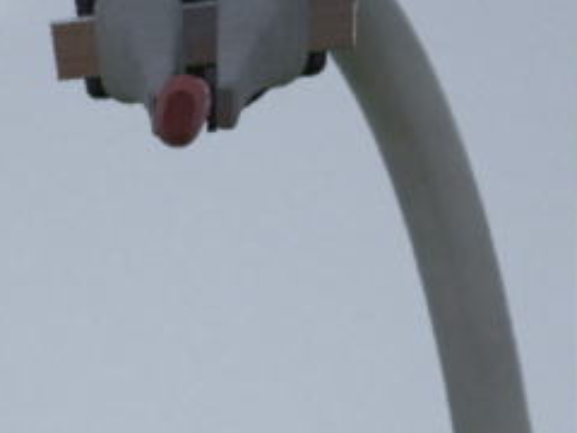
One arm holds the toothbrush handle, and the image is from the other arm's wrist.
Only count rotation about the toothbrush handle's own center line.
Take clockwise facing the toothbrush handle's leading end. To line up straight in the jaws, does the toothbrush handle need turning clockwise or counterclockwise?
Counterclockwise
